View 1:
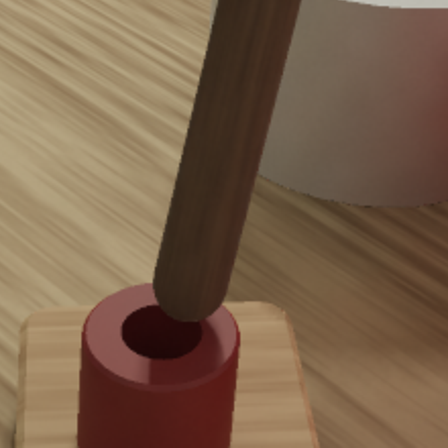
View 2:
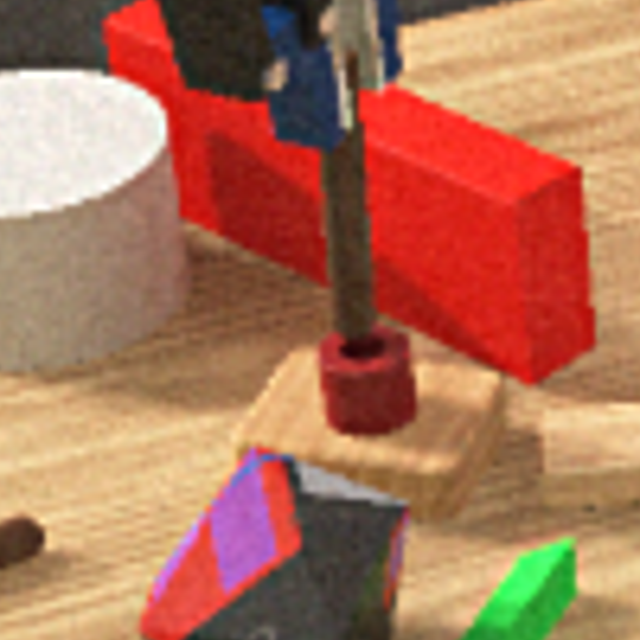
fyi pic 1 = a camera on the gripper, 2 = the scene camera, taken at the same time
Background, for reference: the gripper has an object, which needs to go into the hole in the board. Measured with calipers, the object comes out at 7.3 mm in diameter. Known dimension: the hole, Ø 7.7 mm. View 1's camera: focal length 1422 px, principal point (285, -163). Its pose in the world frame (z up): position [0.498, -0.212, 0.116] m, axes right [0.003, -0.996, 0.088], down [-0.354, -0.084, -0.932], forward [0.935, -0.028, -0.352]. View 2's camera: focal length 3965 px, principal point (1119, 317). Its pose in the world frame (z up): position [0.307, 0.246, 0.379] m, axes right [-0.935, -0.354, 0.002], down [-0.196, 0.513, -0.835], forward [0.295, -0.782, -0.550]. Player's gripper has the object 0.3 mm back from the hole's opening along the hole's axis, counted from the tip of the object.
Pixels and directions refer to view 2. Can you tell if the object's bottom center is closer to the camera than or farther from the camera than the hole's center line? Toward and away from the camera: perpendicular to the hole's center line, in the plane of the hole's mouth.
Farther
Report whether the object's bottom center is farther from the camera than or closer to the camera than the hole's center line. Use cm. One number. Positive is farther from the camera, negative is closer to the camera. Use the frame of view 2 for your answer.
0.3
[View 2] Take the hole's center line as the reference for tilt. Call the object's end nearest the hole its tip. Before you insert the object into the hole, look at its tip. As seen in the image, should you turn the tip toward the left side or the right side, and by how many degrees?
The right side, 3 degrees
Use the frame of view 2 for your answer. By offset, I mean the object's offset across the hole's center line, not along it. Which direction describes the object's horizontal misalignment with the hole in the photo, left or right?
Left
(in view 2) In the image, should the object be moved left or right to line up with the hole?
Right
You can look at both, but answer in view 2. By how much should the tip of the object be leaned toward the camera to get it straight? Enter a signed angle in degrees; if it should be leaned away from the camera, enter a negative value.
-8°
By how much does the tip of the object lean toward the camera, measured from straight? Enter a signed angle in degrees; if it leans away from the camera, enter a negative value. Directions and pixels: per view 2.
8°
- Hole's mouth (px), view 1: (161, 331)
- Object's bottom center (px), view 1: (183, 312)
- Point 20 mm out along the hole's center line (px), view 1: (174, 151)
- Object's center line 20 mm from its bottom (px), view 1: (226, 134)
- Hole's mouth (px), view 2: (363, 347)
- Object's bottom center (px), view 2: (355, 337)
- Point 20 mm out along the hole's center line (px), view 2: (350, 243)
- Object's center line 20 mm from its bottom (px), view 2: (347, 224)
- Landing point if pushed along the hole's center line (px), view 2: (355, 338)
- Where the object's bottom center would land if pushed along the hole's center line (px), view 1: (182, 314)
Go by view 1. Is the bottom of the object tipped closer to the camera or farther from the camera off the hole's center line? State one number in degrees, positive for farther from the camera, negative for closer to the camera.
-2
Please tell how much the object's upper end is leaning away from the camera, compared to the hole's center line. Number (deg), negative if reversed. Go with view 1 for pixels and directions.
2
